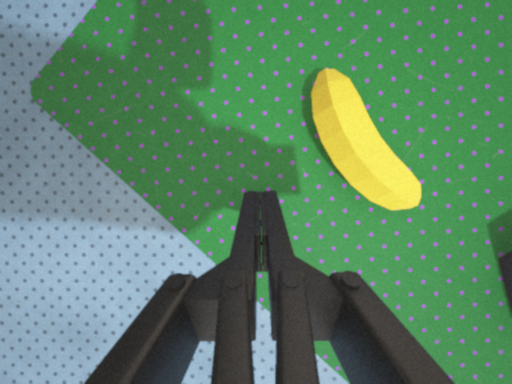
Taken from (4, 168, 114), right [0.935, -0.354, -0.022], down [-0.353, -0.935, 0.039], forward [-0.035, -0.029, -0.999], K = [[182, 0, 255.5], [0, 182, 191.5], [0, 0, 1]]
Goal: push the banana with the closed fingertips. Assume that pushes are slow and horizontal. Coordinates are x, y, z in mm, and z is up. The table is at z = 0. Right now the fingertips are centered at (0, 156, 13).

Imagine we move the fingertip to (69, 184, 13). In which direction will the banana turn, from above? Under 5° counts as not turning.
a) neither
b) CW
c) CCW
b
